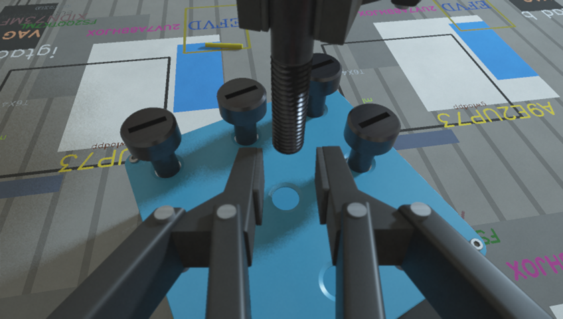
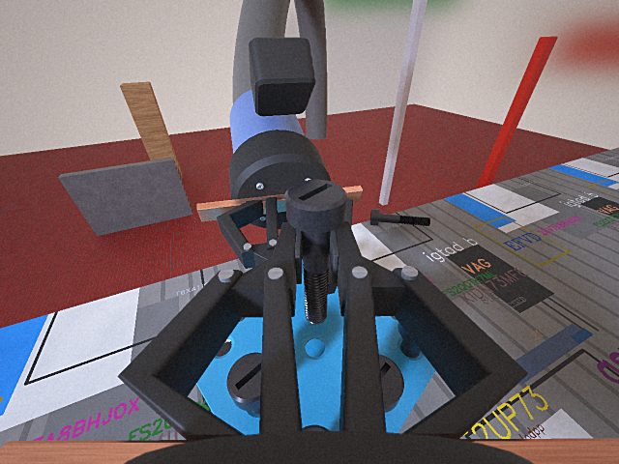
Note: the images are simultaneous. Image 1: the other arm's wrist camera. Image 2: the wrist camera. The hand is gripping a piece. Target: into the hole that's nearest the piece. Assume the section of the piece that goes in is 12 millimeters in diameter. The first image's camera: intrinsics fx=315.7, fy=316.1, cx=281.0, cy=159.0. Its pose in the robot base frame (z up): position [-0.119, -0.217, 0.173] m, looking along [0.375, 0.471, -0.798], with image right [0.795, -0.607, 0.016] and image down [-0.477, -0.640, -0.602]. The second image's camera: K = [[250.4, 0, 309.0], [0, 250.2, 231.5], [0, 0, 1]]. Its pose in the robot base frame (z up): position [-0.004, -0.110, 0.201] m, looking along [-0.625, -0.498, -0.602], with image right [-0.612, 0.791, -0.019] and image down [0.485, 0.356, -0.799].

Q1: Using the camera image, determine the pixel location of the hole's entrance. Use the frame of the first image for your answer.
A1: (285, 197)

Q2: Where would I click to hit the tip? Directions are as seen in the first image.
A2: (287, 143)

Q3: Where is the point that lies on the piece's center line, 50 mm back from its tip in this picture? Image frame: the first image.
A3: (293, 11)

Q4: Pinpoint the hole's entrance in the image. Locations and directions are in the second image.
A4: (315, 346)

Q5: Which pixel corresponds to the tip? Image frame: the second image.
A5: (315, 315)

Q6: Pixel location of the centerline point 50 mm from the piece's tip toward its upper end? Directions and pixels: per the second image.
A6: (315, 244)

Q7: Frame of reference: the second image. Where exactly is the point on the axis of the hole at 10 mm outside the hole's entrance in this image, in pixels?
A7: (315, 338)

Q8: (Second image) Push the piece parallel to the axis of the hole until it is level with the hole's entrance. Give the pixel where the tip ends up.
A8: (316, 349)

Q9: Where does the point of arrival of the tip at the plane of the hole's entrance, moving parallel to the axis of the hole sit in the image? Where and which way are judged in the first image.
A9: (285, 193)

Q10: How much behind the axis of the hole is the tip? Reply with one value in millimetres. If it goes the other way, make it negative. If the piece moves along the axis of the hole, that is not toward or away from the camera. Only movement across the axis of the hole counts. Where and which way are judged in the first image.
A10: 2

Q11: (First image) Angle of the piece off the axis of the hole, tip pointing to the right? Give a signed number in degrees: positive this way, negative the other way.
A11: 0

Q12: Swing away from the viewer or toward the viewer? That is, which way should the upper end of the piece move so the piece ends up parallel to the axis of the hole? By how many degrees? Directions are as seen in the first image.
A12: 0°

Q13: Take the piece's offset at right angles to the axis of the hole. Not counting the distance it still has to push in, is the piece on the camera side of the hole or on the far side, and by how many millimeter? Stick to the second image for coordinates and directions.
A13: On the camera side, 2 mm.

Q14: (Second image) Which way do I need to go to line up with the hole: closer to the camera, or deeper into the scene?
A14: Deeper into the scene.
